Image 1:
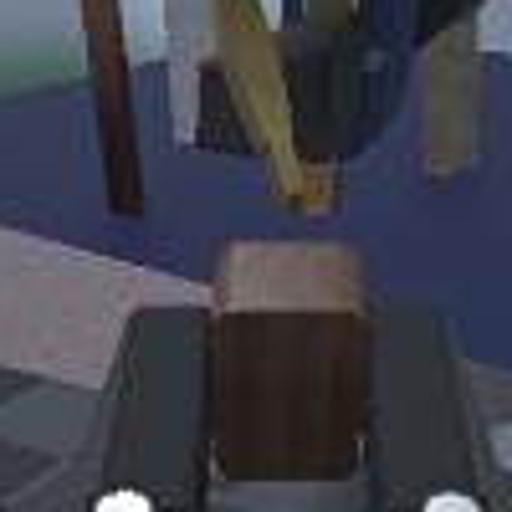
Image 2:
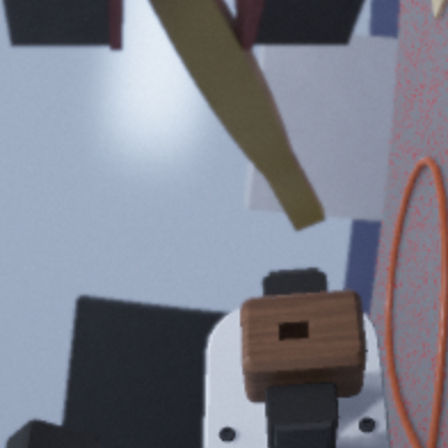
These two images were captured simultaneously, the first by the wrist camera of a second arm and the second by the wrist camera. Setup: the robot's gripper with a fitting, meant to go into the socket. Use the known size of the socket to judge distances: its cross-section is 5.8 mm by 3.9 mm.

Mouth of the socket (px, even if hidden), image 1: (294, 311)
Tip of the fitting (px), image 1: (294, 204)
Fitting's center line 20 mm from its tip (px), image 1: (265, 109)
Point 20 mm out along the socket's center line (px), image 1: (293, 232)
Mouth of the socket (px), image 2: (293, 330)
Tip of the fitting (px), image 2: (310, 220)
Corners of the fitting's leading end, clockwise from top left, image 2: (294, 220), (324, 208), (326, 220), (296, 232)
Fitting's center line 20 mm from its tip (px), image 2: (256, 123)
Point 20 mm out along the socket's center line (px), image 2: (291, 272)
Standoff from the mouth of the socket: 0.034 m
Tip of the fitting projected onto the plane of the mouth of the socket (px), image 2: (310, 330)
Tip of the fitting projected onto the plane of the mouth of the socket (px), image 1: (295, 333)
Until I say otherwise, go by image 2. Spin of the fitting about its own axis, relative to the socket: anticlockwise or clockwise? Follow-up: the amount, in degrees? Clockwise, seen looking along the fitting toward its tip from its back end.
3° anticlockwise
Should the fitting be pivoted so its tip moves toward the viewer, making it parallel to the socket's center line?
No
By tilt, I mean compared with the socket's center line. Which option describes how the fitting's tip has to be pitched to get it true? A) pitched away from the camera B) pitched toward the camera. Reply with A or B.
A
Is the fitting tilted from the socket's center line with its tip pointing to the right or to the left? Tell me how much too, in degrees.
22° right
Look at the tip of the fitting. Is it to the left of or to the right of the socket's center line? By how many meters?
0.003 m right
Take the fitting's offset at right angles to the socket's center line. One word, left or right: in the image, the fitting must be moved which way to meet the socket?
left
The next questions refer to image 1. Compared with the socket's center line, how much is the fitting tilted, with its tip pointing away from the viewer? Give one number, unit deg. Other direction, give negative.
+22
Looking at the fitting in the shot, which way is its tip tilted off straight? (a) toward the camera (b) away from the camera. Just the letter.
b
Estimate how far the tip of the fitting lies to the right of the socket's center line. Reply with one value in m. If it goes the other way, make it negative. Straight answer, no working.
0.000
